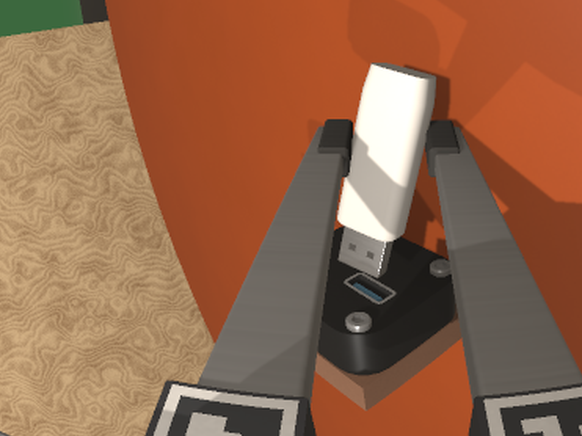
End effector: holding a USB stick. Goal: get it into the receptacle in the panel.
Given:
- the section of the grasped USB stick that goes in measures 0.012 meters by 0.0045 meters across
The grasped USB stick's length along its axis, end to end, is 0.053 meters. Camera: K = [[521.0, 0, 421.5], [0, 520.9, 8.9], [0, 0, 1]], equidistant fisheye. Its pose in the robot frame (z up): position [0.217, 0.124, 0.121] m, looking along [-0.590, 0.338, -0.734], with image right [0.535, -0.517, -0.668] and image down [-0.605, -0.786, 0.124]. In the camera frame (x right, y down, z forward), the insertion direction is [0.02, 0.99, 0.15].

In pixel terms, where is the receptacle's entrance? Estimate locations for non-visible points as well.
(369, 287)

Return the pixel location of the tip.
(361, 266)

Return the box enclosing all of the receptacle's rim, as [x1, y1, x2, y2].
[346, 273, 393, 302]

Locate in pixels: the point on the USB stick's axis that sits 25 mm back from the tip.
(380, 180)

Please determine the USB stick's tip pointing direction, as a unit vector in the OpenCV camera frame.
[-0.21, 0.98, 0.02]

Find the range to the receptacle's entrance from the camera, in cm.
14.2 cm

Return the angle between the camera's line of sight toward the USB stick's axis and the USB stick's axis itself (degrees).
59.7°

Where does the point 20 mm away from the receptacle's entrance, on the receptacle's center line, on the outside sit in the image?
(364, 225)

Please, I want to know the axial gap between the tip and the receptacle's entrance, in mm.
7 mm

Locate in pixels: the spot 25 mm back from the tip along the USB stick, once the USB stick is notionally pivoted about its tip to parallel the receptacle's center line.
(354, 182)

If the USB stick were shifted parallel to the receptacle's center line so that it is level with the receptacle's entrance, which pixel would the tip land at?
(363, 286)

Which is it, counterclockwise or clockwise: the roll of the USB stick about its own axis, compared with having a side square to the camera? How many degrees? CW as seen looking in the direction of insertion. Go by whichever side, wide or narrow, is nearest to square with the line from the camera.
Clockwise, 24.1°

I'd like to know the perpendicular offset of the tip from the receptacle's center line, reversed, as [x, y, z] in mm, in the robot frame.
[1.0, -0.9, -0.8]

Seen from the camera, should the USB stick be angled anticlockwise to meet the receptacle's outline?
No

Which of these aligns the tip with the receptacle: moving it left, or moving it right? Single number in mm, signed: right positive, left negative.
1

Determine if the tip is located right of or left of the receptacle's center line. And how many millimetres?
Left, 1 mm

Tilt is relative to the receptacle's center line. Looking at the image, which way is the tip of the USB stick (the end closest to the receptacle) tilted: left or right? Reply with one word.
left

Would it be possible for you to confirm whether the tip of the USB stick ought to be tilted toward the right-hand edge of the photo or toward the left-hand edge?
It ought to be tilted toward the right-hand edge.

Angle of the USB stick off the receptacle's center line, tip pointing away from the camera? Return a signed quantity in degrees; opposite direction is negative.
-5.2

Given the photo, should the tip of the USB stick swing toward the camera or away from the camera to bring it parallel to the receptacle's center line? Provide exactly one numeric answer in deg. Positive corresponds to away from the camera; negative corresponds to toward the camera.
5.2

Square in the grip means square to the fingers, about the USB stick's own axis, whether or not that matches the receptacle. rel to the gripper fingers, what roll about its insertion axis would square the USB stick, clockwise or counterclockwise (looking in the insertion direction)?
counterclockwise

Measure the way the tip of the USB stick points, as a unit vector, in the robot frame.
[-0.72, -0.65, 0.25]

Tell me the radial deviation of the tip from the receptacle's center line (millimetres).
2 mm
